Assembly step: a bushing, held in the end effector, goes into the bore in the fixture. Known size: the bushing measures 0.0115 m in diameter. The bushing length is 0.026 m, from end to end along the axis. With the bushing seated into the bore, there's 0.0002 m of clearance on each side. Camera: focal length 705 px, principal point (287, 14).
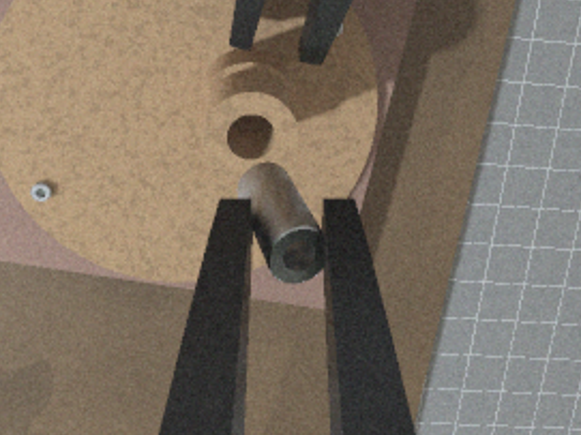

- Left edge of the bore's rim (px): (226, 139)
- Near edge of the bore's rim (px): (249, 114)
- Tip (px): (264, 187)
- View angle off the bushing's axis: 32°
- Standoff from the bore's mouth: 25 mm
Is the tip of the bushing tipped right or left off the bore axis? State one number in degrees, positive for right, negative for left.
-11
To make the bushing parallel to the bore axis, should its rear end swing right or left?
Left
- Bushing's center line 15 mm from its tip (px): (283, 224)
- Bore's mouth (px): (251, 137)
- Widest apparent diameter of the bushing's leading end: 55 px
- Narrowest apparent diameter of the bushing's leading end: 47 px
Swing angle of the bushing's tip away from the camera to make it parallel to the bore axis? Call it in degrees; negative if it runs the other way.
3
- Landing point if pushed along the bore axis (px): (259, 139)
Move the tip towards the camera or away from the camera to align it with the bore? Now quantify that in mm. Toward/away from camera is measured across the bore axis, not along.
1 mm towards
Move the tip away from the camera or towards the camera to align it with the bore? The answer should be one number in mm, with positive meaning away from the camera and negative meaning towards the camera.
-1
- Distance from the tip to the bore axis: 2 mm
